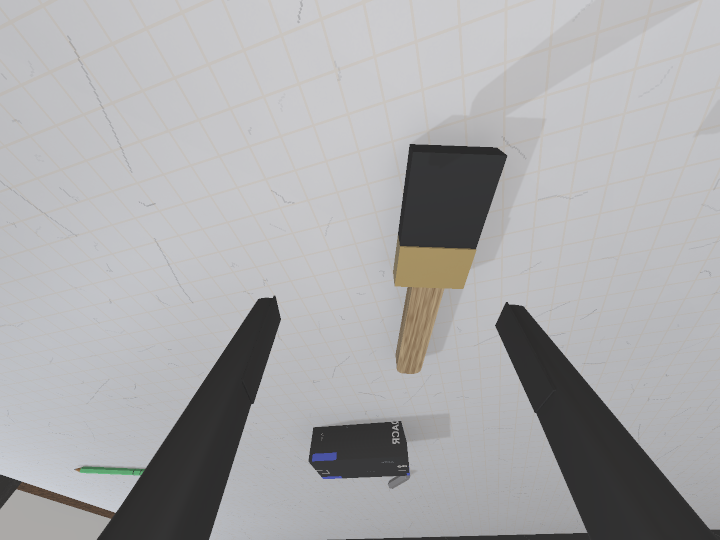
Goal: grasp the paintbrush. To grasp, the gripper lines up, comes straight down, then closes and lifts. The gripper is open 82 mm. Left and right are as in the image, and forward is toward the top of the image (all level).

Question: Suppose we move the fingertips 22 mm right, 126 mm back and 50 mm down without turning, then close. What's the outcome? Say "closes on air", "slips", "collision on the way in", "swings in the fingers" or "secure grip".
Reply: closes on air

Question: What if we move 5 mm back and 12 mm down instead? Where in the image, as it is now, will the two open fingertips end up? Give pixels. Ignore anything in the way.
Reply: [287, 295] and [486, 300]

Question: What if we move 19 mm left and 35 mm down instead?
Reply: [256, 253] and [431, 258]

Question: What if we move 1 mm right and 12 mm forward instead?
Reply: [275, 282] and [513, 289]

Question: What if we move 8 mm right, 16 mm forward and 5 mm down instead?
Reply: [296, 264] and [531, 270]

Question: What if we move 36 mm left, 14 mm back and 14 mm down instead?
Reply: [211, 305] and [397, 310]

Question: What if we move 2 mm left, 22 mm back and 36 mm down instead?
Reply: [299, 287] and [458, 292]

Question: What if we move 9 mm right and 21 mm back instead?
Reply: [309, 343] and [507, 349]

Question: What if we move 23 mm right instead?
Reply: [339, 308] and [562, 315]
